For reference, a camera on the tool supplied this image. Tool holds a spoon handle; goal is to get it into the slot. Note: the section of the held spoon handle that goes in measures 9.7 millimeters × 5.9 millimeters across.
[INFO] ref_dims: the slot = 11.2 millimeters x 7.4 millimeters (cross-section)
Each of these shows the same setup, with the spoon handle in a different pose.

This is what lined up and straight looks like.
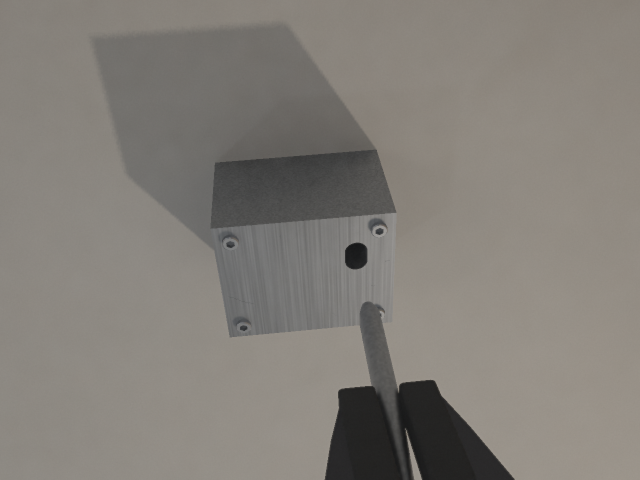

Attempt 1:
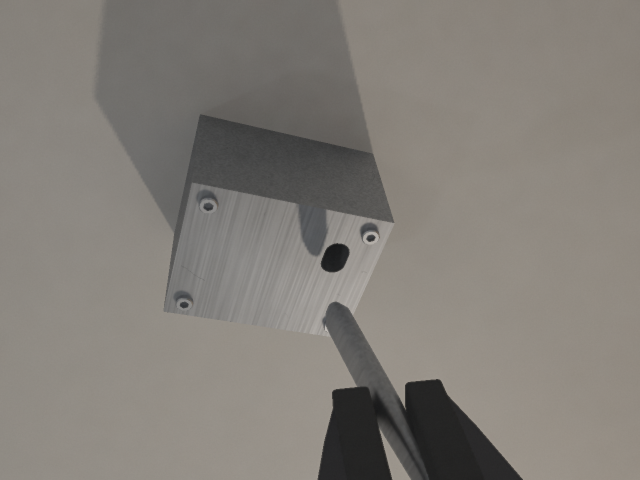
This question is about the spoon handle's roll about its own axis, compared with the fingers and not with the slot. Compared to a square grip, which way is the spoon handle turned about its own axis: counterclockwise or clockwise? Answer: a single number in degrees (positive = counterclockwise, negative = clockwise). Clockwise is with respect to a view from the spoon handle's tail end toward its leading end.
-20
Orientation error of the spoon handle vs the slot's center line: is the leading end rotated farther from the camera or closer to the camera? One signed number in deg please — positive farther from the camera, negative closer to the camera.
-6
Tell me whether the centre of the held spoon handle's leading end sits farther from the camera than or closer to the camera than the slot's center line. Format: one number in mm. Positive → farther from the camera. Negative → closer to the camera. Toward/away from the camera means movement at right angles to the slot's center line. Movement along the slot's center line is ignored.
10
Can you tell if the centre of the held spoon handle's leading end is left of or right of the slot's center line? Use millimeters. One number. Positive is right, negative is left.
-3
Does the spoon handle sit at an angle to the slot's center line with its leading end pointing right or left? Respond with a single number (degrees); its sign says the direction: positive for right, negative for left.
-15
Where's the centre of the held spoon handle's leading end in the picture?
(332, 308)
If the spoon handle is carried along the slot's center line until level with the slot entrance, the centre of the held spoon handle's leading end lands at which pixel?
(328, 284)
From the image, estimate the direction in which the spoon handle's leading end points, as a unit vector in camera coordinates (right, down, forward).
[-0.36, -0.62, 0.70]

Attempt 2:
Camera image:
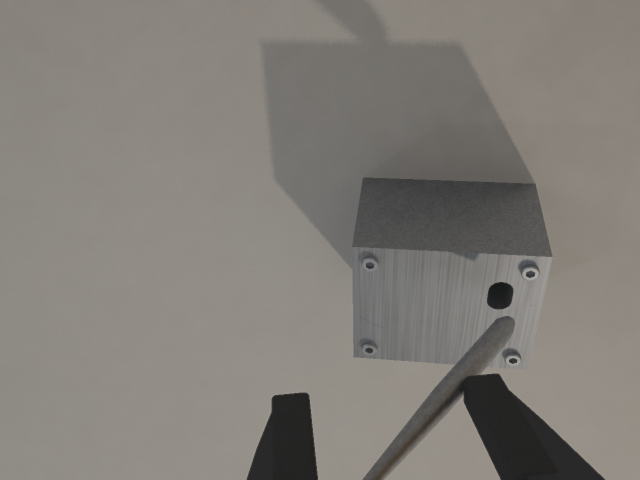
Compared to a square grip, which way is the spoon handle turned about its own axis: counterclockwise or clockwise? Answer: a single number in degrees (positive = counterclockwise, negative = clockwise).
-14
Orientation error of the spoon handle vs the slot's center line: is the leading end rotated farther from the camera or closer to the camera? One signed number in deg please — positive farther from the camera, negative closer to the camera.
10
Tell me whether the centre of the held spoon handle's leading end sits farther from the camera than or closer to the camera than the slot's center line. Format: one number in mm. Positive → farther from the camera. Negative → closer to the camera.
-1
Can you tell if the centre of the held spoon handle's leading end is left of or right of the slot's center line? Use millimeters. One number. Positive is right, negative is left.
1
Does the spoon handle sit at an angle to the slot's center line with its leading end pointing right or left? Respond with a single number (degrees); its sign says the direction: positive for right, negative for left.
31
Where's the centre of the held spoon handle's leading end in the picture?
(508, 323)
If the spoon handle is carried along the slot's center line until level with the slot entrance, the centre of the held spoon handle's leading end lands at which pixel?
(504, 293)
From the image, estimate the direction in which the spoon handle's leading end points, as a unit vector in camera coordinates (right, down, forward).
[0.64, -0.46, 0.62]

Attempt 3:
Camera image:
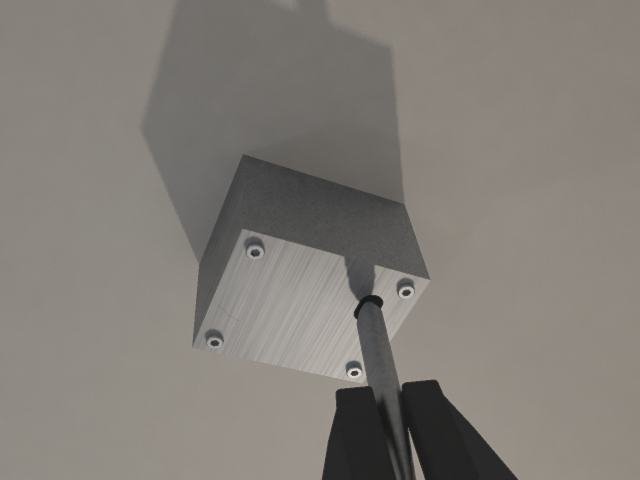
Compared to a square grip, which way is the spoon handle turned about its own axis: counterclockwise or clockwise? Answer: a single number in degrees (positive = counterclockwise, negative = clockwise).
-25
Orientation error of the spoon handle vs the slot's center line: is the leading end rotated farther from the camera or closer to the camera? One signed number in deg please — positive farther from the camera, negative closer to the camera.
0
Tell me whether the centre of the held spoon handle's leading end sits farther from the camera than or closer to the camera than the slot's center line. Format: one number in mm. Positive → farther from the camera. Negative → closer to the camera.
-2
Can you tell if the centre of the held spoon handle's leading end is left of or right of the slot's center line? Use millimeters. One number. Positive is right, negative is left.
0
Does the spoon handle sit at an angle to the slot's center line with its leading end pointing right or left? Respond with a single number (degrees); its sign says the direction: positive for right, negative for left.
0
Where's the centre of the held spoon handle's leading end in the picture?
(367, 308)
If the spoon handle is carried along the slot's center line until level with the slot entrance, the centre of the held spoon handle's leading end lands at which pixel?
(366, 303)
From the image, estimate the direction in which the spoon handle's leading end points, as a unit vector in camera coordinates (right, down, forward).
[-0.09, -0.61, 0.79]

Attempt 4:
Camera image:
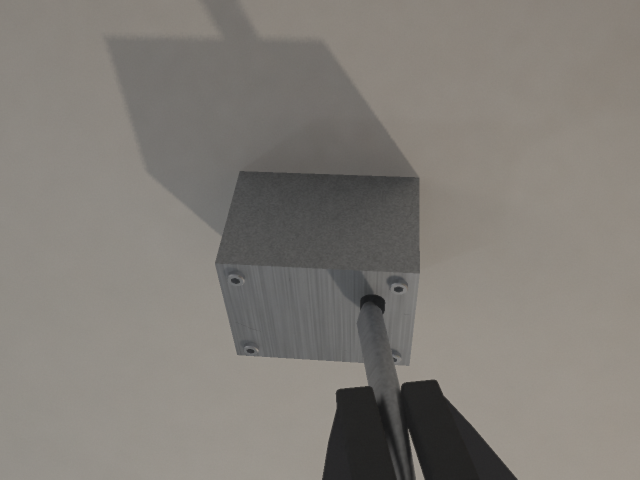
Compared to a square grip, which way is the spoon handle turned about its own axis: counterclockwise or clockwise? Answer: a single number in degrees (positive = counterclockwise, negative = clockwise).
-23
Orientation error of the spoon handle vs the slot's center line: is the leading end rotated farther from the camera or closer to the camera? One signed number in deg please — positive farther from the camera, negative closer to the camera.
10
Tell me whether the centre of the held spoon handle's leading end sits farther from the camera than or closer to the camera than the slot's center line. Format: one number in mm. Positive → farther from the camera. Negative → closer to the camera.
0
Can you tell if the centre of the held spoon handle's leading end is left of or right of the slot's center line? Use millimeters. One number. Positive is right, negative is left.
-1
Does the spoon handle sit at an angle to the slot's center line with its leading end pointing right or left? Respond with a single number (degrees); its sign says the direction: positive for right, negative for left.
-11
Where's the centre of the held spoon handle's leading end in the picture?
(367, 308)
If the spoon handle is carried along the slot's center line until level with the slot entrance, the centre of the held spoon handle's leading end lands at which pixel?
(367, 306)
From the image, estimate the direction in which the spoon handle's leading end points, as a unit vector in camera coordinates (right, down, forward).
[-0.09, -0.61, 0.79]
